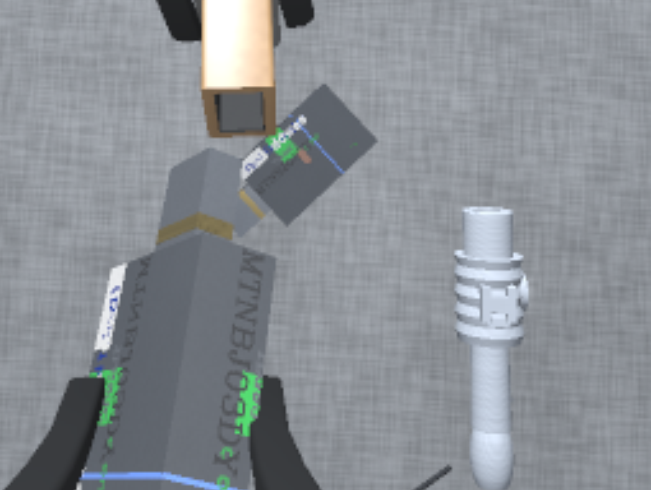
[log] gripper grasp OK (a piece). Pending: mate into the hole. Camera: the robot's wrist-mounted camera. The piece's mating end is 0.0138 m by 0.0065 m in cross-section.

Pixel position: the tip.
(206, 163)
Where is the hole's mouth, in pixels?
(240, 113)
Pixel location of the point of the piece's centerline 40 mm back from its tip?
(163, 415)
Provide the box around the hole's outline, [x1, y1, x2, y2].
[215, 93, 263, 131]
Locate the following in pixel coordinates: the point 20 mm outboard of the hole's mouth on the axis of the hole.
(242, 223)
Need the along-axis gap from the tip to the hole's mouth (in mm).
9 mm
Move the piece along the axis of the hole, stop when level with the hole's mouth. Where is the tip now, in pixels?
(206, 112)
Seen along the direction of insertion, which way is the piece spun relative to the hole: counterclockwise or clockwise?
It's spun clockwise.
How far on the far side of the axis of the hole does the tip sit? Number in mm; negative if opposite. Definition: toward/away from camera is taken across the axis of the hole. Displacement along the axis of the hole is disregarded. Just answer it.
0
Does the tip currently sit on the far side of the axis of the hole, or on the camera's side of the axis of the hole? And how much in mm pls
0 mm
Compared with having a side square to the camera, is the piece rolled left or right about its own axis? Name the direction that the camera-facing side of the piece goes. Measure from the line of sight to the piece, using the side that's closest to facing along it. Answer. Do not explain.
right
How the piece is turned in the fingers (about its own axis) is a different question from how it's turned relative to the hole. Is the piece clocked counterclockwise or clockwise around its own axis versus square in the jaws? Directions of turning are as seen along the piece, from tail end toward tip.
clockwise
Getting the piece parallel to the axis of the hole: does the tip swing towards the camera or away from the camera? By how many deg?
away, 0.7 degrees
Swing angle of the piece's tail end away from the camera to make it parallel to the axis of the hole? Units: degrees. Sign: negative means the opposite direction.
-0.7
